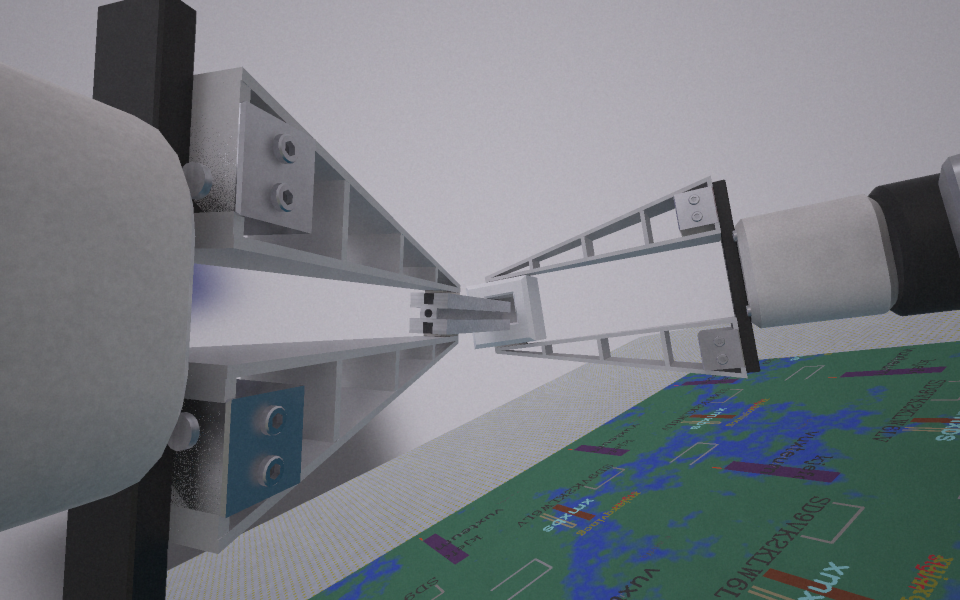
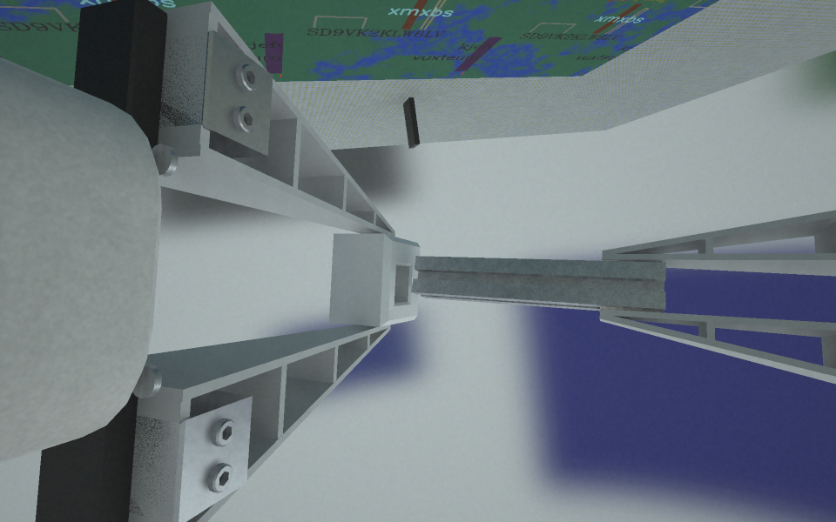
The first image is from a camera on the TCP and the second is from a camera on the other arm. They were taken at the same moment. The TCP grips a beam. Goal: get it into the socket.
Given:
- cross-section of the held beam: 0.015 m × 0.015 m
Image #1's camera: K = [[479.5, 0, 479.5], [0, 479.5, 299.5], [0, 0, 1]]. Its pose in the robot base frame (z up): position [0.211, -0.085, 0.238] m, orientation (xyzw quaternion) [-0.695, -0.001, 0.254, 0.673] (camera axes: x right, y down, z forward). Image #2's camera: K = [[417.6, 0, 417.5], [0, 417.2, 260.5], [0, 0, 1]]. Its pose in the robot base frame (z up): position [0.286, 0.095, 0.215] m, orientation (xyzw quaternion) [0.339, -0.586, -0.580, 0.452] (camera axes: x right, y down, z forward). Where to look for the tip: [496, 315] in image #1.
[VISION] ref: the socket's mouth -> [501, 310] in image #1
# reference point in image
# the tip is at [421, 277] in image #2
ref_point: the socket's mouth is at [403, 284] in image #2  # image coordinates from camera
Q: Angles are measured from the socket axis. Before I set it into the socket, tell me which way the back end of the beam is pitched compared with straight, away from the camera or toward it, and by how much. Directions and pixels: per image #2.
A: Toward the camera by 4°
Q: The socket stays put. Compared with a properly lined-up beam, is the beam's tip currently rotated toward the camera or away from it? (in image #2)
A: The tip is rotated 4° away from the camera.
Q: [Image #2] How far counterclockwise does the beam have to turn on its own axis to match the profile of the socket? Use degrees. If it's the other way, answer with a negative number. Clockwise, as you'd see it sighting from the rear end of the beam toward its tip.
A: 11
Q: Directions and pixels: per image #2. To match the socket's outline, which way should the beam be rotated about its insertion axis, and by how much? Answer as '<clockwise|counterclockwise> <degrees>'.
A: counterclockwise 11
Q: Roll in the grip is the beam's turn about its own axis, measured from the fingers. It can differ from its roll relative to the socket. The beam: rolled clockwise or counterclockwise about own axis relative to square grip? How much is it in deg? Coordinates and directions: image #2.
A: 0°
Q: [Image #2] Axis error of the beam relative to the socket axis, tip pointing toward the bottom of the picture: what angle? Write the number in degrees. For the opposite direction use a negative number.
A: 0
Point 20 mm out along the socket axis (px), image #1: [487, 309]
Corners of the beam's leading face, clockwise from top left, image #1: [484, 301], [510, 302], [509, 330], [483, 328]
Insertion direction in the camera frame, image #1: [0.38, 0.02, 0.92]
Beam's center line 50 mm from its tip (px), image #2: [543, 283]
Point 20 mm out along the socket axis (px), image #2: [448, 286]
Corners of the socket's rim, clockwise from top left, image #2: [397, 264], [411, 266], [410, 302], [395, 303]
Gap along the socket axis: 8 mm
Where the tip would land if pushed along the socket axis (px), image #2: [404, 276]
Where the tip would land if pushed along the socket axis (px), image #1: [501, 315]
